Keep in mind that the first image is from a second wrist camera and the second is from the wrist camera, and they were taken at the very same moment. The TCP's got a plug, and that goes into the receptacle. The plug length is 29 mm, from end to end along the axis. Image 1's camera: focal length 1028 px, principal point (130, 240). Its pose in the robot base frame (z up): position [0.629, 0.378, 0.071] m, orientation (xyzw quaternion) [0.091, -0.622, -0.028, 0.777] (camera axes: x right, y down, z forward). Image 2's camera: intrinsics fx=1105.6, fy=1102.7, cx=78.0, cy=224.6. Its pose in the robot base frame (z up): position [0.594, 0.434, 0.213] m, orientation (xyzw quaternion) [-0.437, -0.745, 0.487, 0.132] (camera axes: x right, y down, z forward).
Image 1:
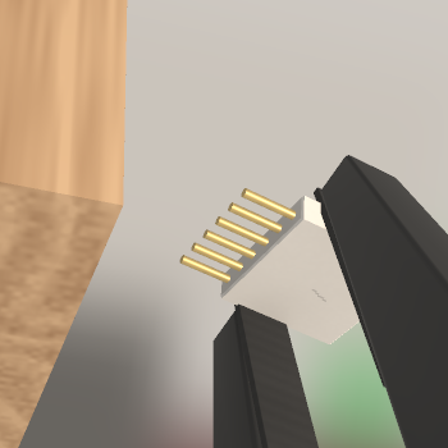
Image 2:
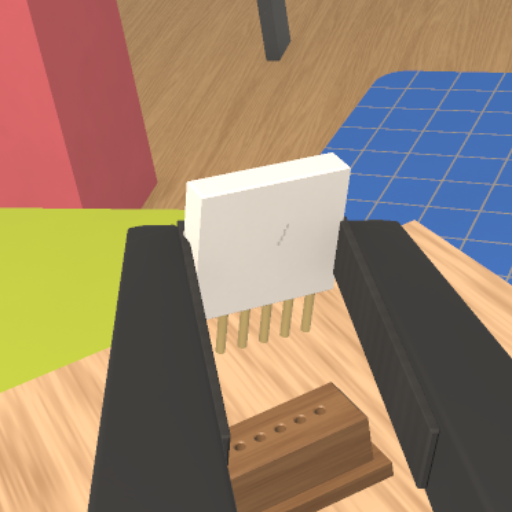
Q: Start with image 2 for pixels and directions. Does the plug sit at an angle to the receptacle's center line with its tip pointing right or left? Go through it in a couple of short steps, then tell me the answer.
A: Tip at (252, 342)
20 mm back along its center line: (264, 228)
If it were straight, that would be at (230, 228)
The difference has a component of 33.0 px right
At about 7.4 px/mm, that's 33.0 / 7.4 = 4.5 mm
Its back end leans asin(4.5 / 20) = 13° that way, so its tip points left
=> Left

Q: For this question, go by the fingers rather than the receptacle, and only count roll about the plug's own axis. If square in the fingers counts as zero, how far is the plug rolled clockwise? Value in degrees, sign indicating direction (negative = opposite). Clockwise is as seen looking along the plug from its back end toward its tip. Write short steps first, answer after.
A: Across its tip, its midline runs from (195, 357) to (308, 328)
Square in the fingers, that would run from (189, 344) to (315, 341)
So it's rolled about 19° counterclockwise
=> -19

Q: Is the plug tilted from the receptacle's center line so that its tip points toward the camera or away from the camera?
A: Away

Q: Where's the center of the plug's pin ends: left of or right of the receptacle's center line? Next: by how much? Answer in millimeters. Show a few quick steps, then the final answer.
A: Tip at (252, 342), receptacle at (270, 432)
Gap along the axis ≈ 17.5 mm
Pushed straight in, it lands at (269, 432)
Its miss has a component of 0.3 px left
Scale that way ≈ 6.57 px/mm
Offset = 0.3 / 6.57 = 0.0 mm
=> 0.0 mm
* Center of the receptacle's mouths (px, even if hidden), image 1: (94, 205)
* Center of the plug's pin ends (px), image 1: (211, 227)
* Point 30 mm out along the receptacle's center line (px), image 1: (292, 243)
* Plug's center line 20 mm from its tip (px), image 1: (326, 278)
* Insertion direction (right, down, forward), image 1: [-0.96, -0.18, -0.21]
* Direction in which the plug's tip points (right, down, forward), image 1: [-0.88, -0.38, -0.28]
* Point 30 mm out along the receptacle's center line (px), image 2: (239, 272)
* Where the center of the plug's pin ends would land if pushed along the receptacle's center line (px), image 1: (94, 204)

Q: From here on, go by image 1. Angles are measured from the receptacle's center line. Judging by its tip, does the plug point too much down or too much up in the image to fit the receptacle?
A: up
